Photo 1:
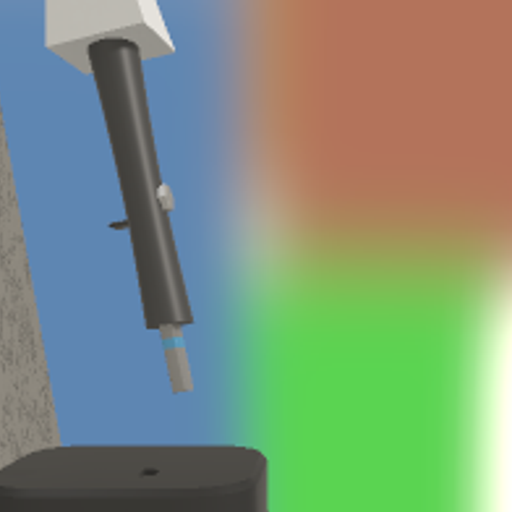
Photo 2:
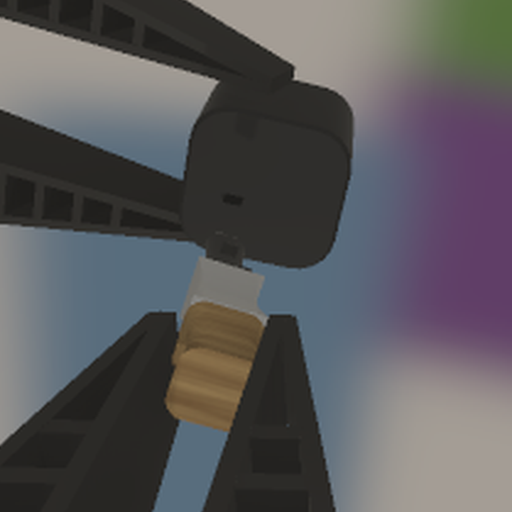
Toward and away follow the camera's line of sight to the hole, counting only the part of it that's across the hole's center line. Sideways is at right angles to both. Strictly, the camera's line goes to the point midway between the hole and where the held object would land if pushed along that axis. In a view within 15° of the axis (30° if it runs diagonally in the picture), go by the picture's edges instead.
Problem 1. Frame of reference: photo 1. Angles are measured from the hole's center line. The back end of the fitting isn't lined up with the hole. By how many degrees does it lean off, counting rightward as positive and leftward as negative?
-9°
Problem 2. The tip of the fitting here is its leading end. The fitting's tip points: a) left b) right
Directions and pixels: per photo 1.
b
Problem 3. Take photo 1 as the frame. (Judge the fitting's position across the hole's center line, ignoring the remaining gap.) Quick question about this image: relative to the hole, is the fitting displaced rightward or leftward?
It's displaced rightward.
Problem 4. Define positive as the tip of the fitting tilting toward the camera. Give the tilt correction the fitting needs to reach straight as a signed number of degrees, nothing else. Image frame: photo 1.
-7
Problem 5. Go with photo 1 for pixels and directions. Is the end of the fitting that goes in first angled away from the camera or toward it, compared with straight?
toward
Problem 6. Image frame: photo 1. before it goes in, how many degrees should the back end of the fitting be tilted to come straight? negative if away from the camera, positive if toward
+7°
